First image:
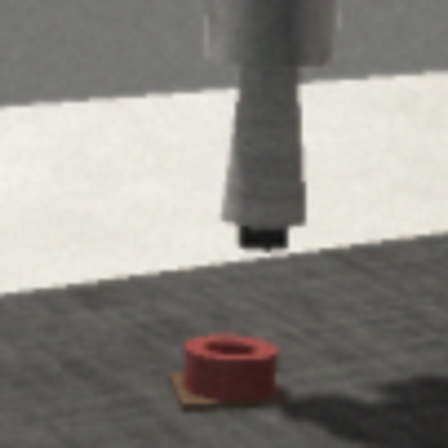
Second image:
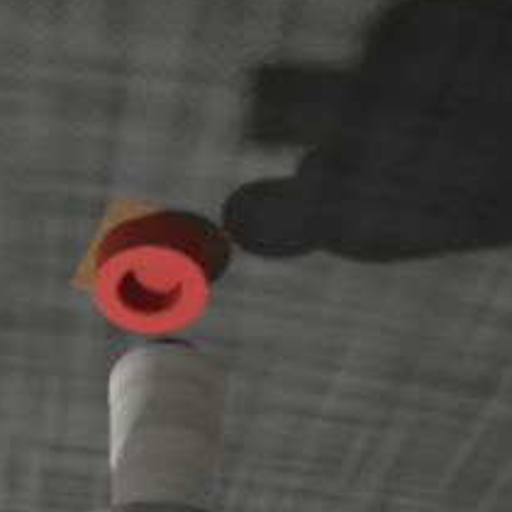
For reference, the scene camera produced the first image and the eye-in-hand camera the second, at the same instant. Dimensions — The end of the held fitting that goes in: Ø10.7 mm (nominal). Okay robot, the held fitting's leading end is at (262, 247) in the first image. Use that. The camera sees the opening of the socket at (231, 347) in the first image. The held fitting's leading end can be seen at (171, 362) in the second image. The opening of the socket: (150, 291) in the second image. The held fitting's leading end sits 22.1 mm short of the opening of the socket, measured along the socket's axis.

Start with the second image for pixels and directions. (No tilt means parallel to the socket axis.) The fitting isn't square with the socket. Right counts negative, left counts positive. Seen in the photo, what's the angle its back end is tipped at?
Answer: 2°
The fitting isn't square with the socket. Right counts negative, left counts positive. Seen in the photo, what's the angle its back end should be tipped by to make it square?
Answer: -2°
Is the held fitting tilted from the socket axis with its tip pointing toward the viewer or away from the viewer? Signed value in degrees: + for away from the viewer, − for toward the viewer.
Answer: 0
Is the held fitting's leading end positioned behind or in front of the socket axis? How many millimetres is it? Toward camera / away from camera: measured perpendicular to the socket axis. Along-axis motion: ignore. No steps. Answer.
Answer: 4.0 mm in front
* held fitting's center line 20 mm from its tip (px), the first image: (266, 151)
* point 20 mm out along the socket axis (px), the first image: (236, 254)
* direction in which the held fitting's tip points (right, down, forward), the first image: [-0.04, 0.99, 0.14]
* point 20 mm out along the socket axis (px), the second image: (148, 370)
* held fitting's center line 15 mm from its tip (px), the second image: (166, 432)
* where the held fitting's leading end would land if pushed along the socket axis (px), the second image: (171, 273)
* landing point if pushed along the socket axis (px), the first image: (256, 350)
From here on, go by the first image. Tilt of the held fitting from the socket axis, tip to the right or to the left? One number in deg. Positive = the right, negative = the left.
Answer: 1
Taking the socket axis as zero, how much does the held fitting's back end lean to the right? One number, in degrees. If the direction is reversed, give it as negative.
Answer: -1
